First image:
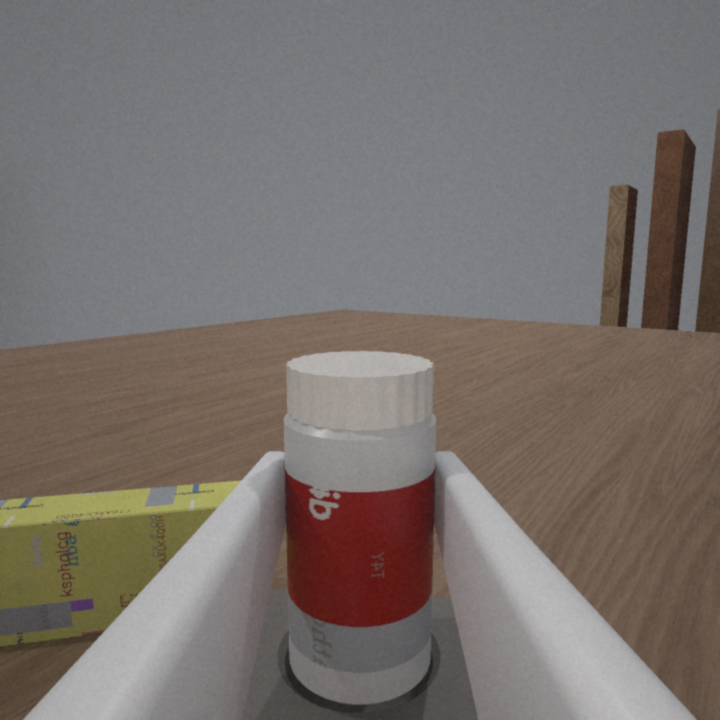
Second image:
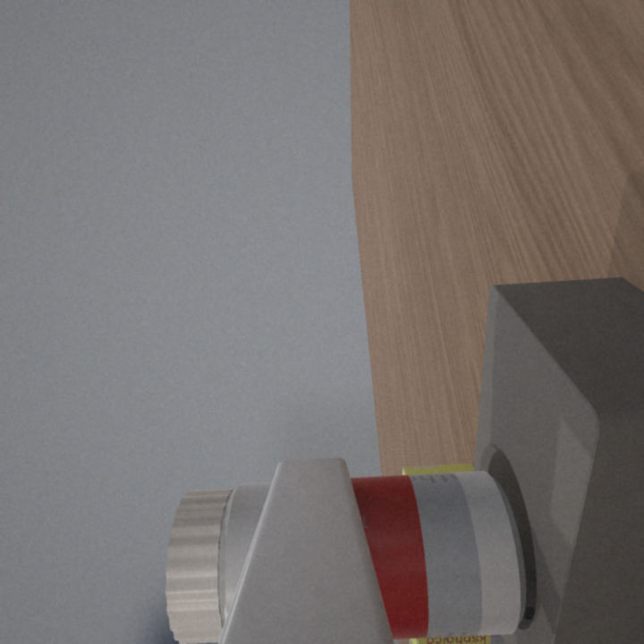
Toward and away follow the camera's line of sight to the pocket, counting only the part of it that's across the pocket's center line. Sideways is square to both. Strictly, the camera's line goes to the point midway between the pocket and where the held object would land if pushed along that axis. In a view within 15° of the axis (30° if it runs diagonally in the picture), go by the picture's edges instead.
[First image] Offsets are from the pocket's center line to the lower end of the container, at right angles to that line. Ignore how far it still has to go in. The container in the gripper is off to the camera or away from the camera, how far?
To the camera, 6.0 mm.
